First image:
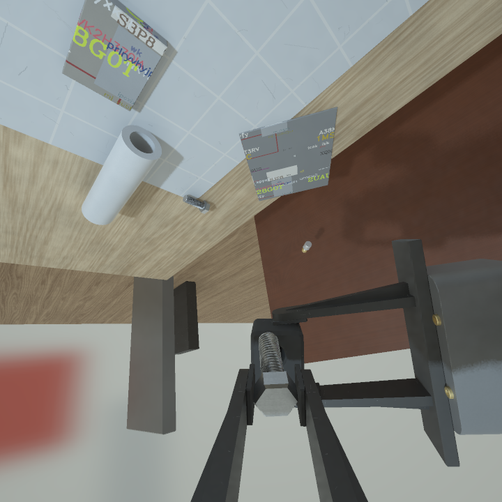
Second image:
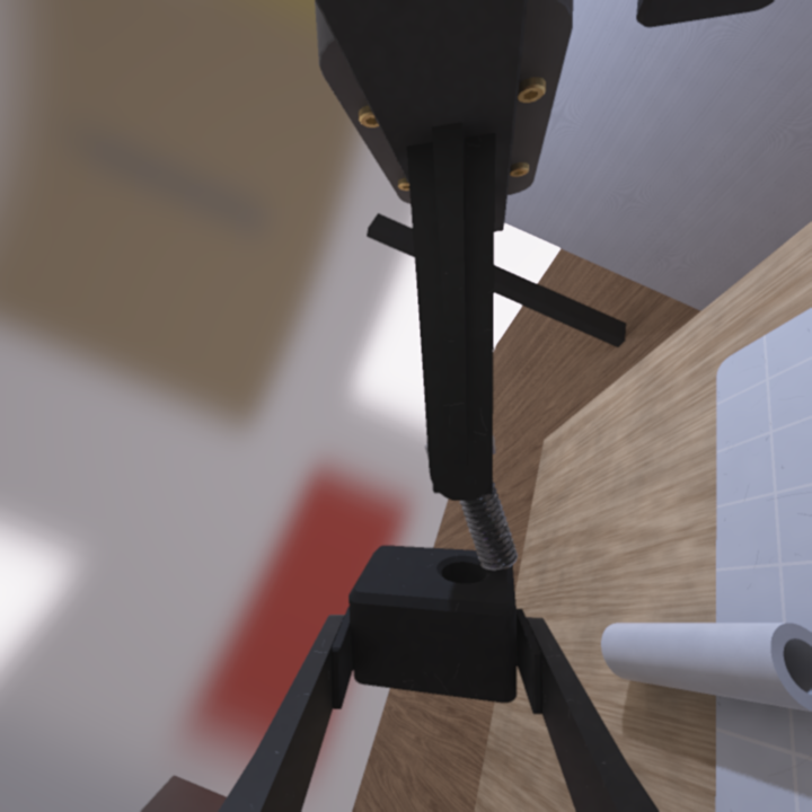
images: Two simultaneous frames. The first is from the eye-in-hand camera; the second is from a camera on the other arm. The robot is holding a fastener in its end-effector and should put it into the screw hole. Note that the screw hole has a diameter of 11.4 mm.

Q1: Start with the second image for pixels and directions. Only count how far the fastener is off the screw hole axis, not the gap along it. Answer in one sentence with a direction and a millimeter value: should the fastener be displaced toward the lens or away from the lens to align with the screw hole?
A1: It should be displaced 2.5 mm toward the lens.
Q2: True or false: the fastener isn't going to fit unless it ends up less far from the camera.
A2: True
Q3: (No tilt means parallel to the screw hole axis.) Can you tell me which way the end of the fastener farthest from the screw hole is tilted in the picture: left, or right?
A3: Left
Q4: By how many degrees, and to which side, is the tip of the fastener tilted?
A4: 16° to the right
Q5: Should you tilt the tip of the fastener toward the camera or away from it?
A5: toward
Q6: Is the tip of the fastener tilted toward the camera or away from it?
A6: away
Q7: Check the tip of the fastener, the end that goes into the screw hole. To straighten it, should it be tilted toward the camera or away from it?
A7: Toward the camera
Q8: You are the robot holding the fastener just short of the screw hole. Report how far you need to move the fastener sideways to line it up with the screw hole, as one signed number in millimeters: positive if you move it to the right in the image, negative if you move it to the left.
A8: -9.1 mm
